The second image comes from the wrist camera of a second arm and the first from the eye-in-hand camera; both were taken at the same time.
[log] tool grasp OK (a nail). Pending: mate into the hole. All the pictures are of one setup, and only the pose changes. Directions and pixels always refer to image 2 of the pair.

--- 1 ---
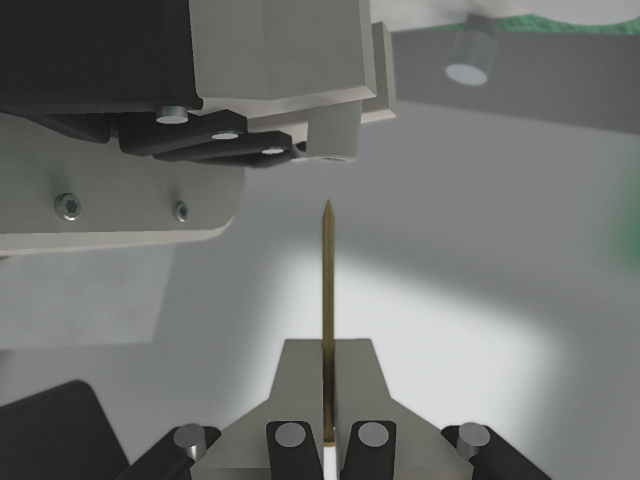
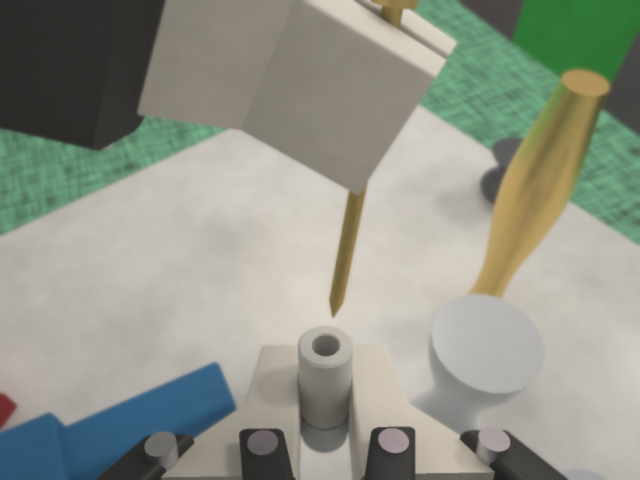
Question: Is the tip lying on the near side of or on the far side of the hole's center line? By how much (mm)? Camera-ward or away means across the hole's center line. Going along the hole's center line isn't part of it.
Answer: near side, 0.4 mm
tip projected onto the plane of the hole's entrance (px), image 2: x=332, y=346

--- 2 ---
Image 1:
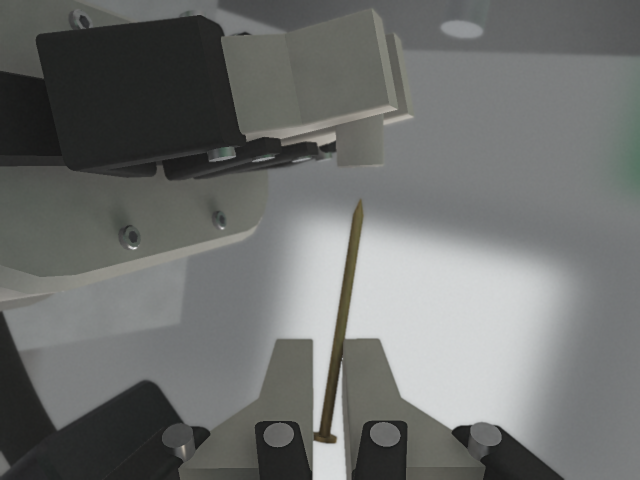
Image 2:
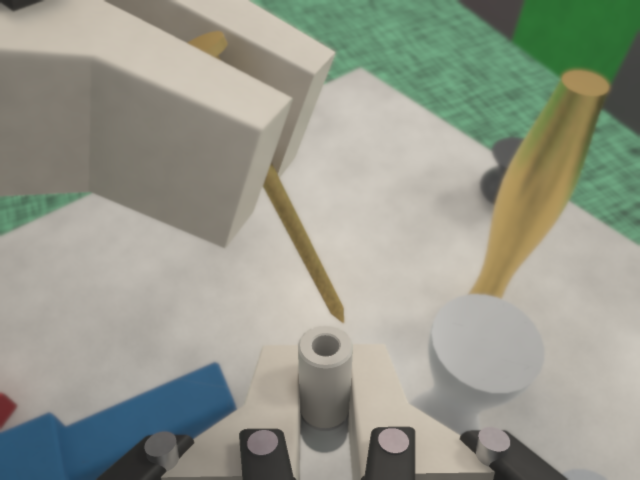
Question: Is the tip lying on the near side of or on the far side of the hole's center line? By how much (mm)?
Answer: near side, 0.8 mm
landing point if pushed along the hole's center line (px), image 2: x=342, y=348
